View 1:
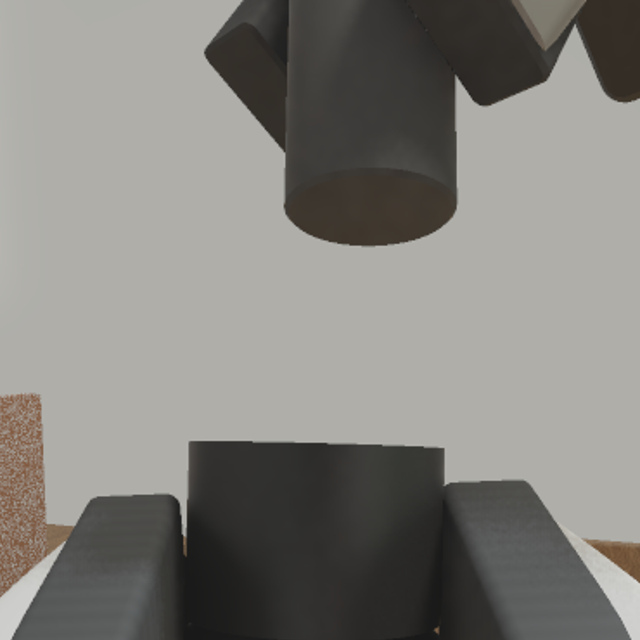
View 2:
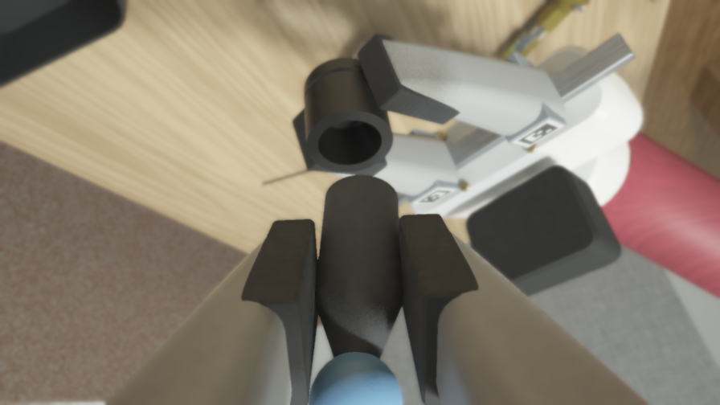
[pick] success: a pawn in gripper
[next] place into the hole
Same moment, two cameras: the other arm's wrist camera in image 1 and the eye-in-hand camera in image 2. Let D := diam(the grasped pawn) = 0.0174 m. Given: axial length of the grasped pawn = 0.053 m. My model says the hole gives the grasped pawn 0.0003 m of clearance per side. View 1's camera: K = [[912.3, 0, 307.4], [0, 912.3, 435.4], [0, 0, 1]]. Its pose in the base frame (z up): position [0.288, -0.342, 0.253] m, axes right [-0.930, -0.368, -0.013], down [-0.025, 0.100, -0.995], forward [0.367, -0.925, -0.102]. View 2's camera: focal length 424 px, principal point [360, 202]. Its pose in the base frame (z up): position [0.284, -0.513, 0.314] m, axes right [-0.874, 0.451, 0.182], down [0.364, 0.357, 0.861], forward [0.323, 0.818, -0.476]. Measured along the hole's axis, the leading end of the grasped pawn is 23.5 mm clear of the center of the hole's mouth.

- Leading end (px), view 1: [370, 213]
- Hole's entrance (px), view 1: [316, 445]
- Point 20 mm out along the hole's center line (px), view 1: [322, 239]
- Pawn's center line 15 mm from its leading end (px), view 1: [370, 79]
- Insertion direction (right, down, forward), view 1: [-0.03, 1.00, -0.03]
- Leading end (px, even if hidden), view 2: [361, 199]
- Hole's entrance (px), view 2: [350, 144]
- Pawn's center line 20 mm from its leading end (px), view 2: [359, 271]
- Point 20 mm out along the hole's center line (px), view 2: [357, 201]
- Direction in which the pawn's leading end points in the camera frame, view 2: [0.02, -0.75, 0.66]
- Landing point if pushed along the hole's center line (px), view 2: [351, 128]
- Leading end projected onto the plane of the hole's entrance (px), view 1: [364, 447]

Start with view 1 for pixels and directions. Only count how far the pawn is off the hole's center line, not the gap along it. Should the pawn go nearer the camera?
Yes

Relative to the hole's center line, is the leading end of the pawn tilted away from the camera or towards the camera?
Towards

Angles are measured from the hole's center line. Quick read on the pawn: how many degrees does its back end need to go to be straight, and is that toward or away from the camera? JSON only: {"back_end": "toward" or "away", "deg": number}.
{"back_end": "toward", "deg": 9.8}
